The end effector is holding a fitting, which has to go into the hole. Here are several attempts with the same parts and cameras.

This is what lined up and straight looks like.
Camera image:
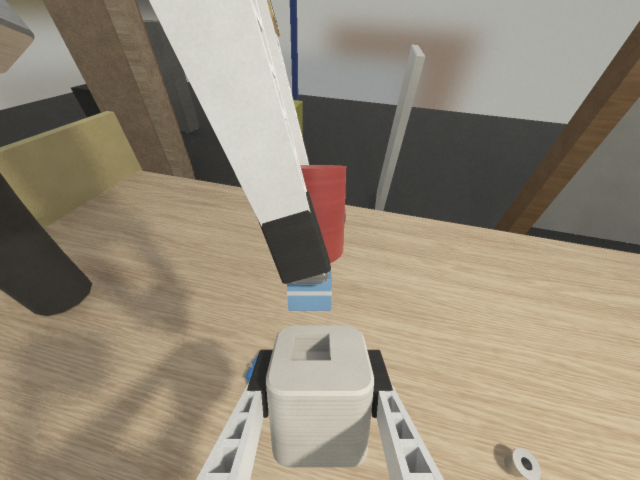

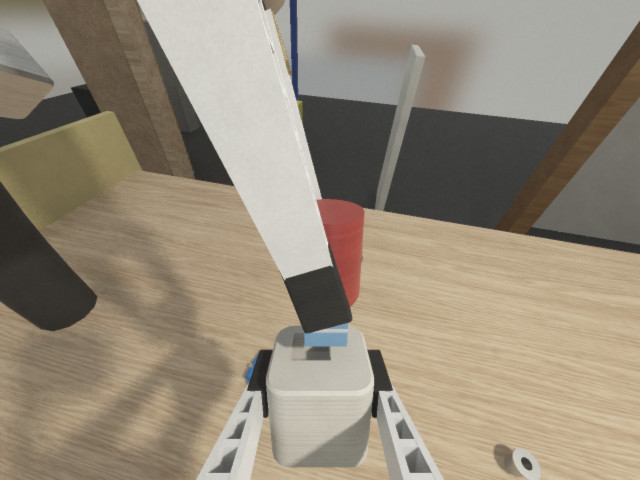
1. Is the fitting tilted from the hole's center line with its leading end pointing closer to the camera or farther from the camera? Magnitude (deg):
Farther, 1°

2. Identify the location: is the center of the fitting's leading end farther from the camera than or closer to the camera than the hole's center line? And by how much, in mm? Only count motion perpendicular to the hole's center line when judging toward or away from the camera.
Closer, 3 mm

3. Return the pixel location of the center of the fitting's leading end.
(325, 332)

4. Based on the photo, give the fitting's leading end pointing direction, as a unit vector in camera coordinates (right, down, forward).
[0.00, 0.94, 0.34]
